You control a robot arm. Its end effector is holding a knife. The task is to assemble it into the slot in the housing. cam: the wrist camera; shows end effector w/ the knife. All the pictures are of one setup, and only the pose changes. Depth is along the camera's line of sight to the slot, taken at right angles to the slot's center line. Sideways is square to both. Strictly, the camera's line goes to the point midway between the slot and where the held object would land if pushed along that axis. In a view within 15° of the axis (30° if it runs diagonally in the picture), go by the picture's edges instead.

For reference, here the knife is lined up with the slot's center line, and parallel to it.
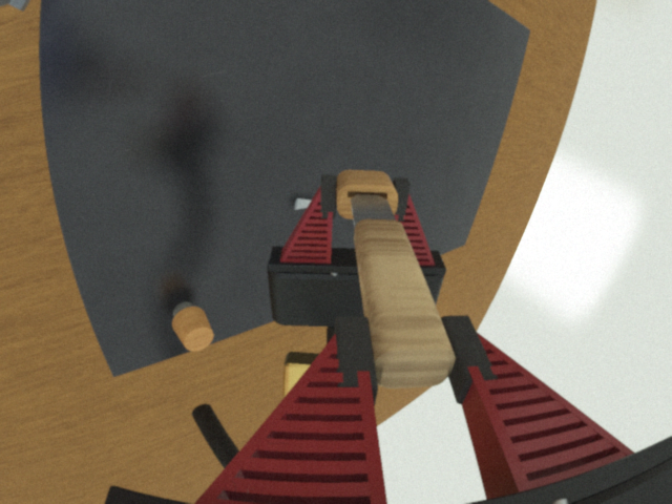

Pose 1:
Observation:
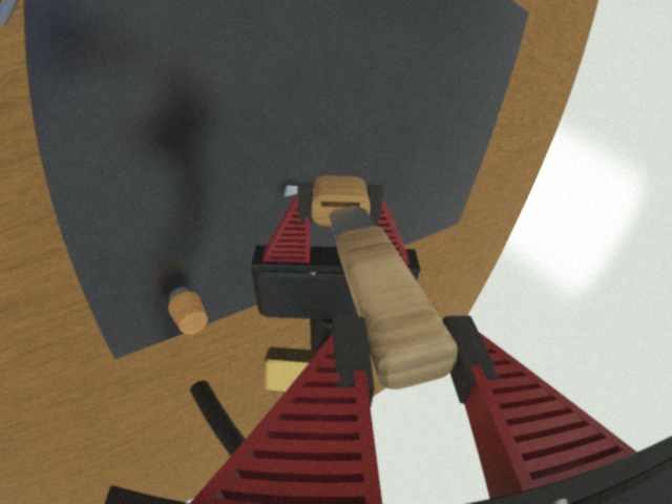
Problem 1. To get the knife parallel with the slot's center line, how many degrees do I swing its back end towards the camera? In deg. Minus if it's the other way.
-9

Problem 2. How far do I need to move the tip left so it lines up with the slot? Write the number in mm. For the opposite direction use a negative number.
2

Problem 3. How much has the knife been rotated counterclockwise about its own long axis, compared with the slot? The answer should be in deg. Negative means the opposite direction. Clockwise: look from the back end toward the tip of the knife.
10

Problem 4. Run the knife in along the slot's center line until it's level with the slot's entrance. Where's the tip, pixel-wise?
x=344, y=201

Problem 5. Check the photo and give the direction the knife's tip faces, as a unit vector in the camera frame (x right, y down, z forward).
[-0.15, -0.43, 0.89]

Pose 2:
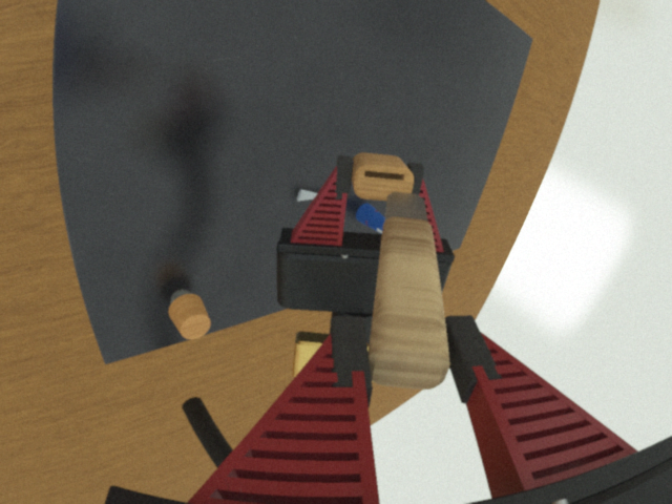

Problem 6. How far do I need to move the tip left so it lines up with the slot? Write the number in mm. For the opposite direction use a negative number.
5

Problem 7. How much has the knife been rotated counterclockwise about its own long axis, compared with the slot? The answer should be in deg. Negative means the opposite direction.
3

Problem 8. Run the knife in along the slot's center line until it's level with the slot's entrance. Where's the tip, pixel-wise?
x=402, y=188

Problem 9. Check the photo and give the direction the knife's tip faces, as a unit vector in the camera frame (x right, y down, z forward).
[0.15, -0.50, 0.85]

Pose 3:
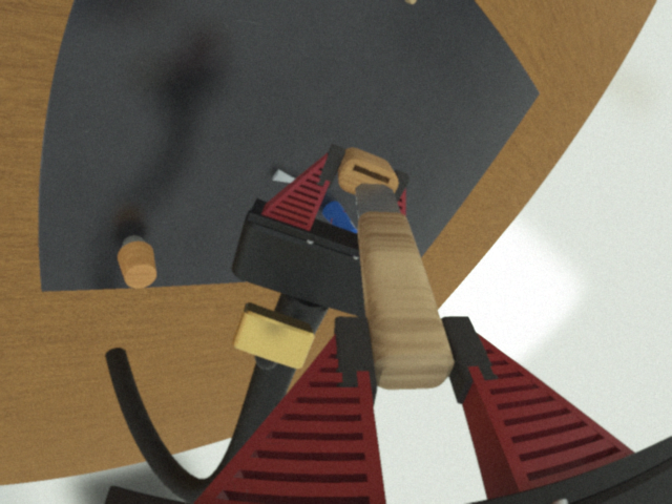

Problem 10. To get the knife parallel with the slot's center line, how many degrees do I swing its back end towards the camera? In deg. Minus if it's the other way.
3

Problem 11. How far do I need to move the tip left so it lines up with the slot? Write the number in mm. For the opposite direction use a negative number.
-1

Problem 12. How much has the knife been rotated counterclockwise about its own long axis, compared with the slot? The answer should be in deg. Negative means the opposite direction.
20

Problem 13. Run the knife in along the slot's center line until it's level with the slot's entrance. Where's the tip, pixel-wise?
x=370, y=177

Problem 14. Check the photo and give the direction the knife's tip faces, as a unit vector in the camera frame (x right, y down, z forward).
[-0.01, -0.54, 0.84]

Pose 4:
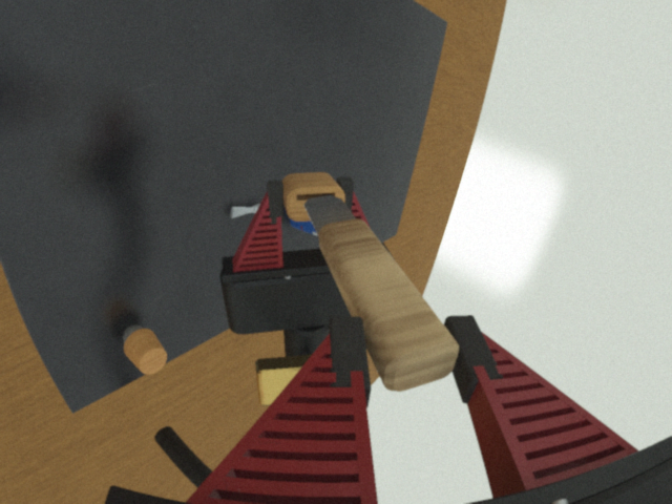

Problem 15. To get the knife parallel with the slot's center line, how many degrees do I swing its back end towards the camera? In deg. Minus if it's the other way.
0

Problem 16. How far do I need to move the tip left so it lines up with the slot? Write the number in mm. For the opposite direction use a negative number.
2

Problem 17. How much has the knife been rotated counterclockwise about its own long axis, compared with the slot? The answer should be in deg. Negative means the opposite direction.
6

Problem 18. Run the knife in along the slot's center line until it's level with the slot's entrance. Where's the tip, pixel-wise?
x=316, y=191

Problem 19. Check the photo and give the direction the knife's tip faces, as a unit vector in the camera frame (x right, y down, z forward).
[-0.27, -0.47, 0.84]

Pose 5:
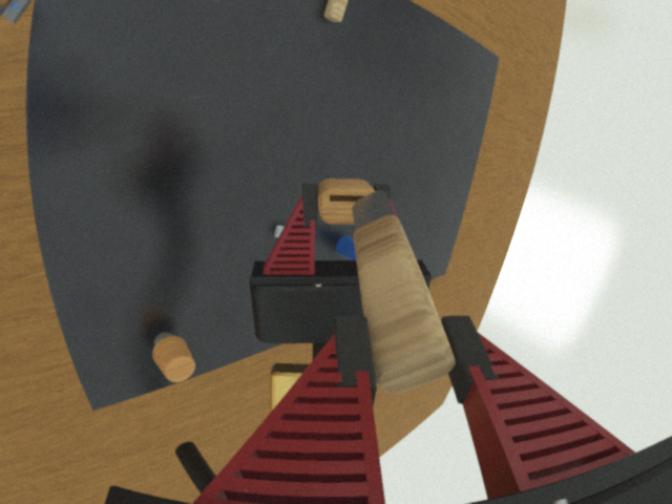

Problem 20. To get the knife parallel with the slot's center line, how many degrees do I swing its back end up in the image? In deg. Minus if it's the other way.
7

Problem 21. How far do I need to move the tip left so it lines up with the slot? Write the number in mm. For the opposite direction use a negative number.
10

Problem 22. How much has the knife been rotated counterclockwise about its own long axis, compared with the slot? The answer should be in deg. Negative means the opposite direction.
29

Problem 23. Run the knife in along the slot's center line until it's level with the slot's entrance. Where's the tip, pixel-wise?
x=366, y=194

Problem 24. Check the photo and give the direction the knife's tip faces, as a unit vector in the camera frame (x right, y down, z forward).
[-0.03, -0.49, 0.87]

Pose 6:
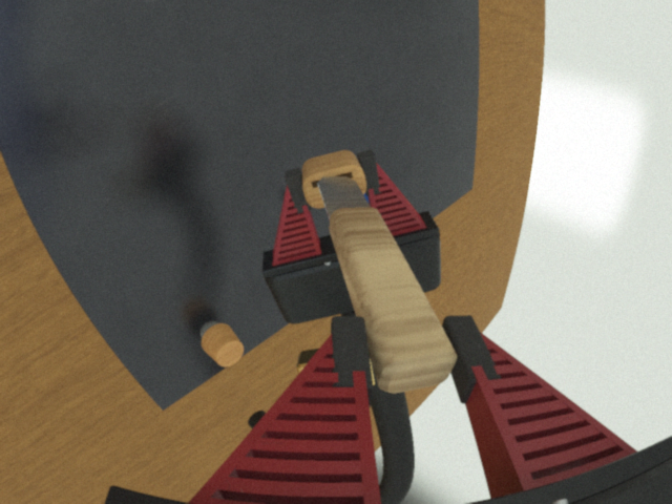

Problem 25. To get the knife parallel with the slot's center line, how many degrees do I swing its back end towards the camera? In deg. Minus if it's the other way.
4

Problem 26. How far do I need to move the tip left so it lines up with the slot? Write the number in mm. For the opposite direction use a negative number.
2

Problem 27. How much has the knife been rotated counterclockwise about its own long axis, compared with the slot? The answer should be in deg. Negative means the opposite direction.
-15

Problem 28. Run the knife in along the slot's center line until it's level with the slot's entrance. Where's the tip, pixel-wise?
x=334, y=176

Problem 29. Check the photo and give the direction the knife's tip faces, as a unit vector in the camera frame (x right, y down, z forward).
[-0.19, -0.57, 0.80]

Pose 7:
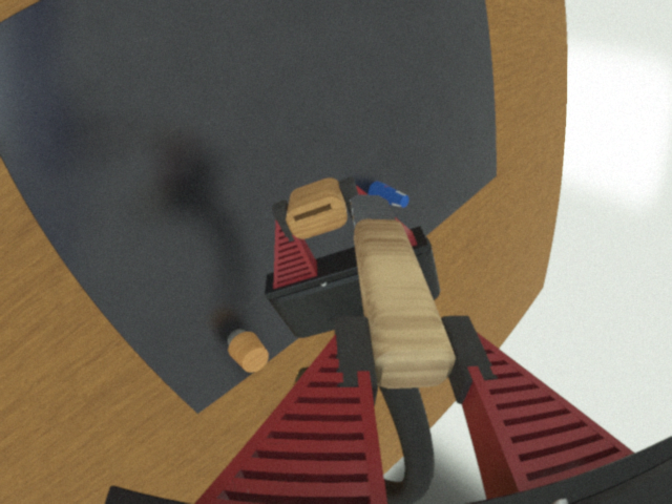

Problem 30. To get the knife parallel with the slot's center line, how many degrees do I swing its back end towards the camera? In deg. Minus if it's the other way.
-5

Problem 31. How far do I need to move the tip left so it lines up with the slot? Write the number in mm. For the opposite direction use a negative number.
33

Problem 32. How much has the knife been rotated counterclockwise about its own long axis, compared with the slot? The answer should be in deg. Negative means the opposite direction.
-22

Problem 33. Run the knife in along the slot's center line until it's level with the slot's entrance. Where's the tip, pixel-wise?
x=367, y=195

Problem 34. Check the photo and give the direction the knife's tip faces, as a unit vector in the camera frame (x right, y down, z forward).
[-0.03, -0.49, 0.87]
